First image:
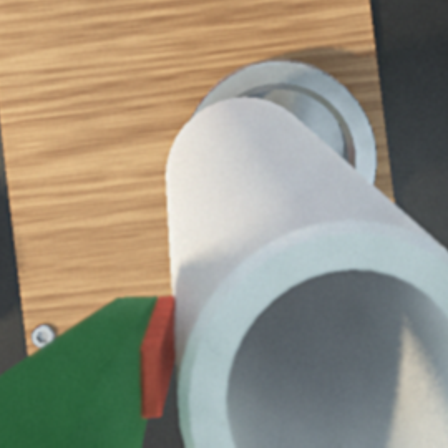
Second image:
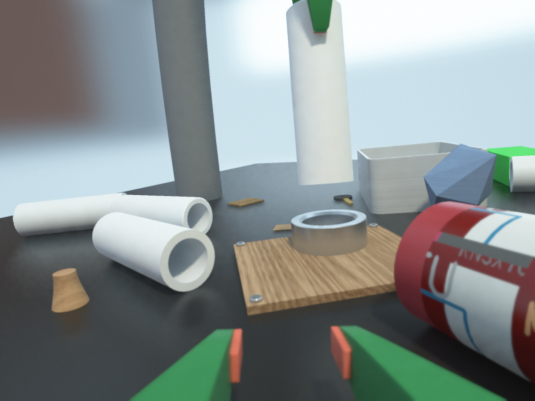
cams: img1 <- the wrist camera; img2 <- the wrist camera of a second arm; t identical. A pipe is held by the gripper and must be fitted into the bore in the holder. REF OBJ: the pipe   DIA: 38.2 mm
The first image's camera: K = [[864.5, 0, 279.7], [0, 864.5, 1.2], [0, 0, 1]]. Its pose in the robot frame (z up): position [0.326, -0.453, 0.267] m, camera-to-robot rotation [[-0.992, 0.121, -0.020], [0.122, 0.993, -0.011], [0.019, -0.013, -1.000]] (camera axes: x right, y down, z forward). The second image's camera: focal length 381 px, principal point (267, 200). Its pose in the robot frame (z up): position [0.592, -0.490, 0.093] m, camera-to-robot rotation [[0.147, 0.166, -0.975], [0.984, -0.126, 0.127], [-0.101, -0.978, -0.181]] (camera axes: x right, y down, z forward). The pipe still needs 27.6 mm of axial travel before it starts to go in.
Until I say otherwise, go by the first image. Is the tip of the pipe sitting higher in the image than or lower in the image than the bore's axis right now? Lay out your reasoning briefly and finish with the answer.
Tip at (243, 174), bore at (279, 160)
Gap along the axis ≈ 27.6 mm
Pushed straight in, it lands at (246, 155)
Its miss has a component of 4.5 px toward the top of the picture
Scale that way ≈ 3.58 px/mm
Offset = 4.5 / 3.58 = 1.3 mm
Answer: Higher

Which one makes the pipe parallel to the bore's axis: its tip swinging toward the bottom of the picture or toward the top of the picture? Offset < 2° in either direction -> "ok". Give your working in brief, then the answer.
Tip at (243, 174)
50 mm back along its center line: (269, 228)
If it were straight, that would be at (237, 223)
The difference has a component of 5.9 px toward the bottom of the picture
At about 5.27 px/mm, that's 5.9 / 5.27 = 1.1 mm
Its back end leans asin(1.1 / 50) = 1° that way, so its tip points toward the top of the picture
Answer: ok

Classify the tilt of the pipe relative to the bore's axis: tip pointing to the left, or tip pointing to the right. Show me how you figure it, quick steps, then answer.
Tip at (243, 174)
50 mm back along its center line: (269, 228)
If it were straight, that would be at (237, 223)
The difference has a component of 32.4 px to the right
At about 5.26 px/mm, that's 32.4 / 5.26 = 6.2 mm
Its back end leans asin(6.2 / 50) = 7° that way, so its tip points to the left
Answer: Left
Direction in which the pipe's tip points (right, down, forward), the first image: [-0.14, -0.01, 0.99]
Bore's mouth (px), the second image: (328, 217)
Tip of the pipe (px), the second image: (325, 182)
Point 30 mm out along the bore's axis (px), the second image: (325, 177)
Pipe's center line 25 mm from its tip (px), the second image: (323, 147)
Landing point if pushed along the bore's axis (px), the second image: (328, 221)
